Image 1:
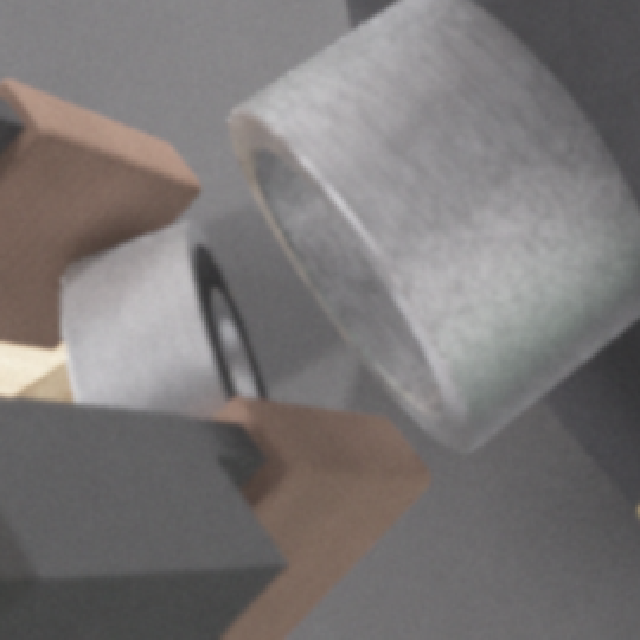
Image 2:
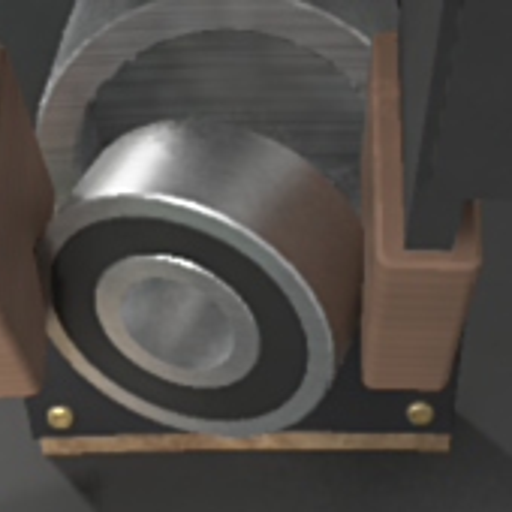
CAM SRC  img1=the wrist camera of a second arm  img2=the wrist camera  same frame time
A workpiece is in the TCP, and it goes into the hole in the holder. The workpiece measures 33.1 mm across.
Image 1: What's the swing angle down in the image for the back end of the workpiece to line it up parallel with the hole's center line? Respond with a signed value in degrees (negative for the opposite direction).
16

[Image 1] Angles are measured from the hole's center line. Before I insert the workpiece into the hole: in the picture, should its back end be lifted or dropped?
Dropped

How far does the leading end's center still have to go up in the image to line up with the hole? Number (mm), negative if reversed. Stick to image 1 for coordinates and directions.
1.2

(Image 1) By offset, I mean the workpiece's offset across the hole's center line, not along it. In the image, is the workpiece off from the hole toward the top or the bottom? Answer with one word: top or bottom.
bottom

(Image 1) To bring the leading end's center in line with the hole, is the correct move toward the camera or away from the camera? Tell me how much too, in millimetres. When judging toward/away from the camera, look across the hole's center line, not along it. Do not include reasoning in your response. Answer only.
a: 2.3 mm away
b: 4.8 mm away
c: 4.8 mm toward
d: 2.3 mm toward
d

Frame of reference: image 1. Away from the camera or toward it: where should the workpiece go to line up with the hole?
Toward it

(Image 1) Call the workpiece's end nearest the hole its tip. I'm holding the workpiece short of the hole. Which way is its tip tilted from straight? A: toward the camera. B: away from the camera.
A
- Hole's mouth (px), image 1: (343, 282)
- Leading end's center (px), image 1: (241, 371)
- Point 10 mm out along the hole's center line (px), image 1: (265, 339)
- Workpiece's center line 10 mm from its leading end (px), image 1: (149, 404)
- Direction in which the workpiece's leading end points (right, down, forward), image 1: [0.94, -0.33, 0.08]
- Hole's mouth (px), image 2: (228, 162)
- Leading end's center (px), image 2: (225, 246)
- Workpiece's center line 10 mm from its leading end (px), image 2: (187, 305)
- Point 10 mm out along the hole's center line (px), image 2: (224, 208)
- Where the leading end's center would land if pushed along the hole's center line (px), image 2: (230, 180)
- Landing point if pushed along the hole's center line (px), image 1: (347, 294)
